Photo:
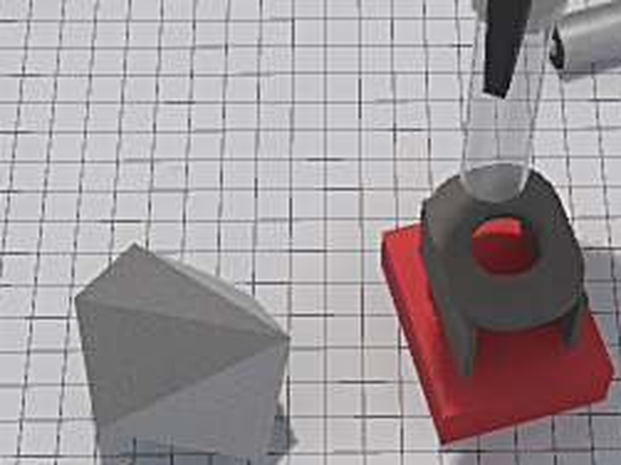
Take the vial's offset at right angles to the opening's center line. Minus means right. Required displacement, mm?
-7.1 mm

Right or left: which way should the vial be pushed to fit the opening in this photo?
It should be pushed to the right.
